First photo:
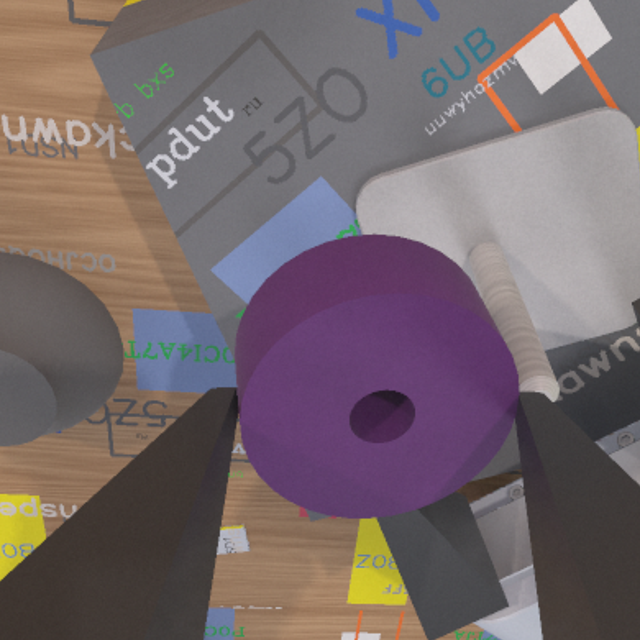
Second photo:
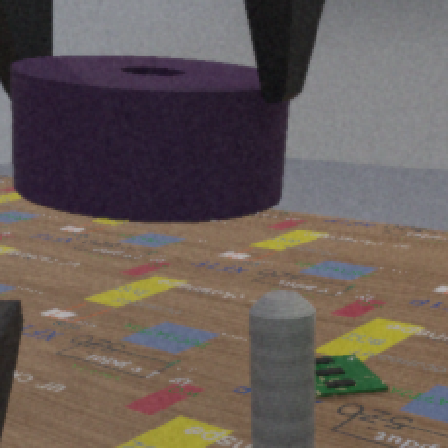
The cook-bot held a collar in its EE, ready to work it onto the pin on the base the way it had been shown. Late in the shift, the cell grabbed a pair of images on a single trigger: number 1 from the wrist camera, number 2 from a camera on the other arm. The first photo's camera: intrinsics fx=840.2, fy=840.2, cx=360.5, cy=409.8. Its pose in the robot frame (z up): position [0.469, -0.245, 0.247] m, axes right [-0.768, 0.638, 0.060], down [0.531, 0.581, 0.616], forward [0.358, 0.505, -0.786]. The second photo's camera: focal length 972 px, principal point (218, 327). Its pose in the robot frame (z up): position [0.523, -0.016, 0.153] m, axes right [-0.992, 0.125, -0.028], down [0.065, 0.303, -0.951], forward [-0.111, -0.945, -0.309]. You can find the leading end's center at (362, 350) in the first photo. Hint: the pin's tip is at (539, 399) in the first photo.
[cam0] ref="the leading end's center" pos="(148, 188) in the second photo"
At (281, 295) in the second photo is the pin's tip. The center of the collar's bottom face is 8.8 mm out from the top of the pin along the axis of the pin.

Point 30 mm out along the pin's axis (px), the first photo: (579, 506)
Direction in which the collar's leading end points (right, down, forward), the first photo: [-0.16, -0.61, 0.78]
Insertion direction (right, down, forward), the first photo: [-0.06, -0.62, 0.79]
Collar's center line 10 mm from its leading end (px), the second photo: (150, 127)
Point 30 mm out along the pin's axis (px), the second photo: (280, 63)
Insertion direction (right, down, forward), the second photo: [0.03, 0.95, 0.31]
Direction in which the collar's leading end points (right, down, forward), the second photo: [-0.06, 0.93, 0.36]
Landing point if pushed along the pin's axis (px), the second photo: (151, 240)
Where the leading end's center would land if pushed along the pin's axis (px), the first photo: (359, 323)
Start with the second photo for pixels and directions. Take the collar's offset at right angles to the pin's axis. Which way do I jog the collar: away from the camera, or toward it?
toward
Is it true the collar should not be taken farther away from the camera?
Yes
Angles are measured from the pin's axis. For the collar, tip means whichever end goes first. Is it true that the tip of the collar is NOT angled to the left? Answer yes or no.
no
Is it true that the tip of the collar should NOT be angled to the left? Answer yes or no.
yes
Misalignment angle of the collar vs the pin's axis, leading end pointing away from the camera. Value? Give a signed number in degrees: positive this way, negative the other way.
3
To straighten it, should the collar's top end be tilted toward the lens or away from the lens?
Away from the lens, 3 degrees.
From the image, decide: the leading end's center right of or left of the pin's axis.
Left
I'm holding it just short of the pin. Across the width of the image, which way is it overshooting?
To the left.
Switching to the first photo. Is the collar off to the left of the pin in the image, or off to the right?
It's off to the left.
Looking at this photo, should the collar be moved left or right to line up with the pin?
It should be moved right.
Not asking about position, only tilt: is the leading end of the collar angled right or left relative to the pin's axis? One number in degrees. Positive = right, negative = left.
-6
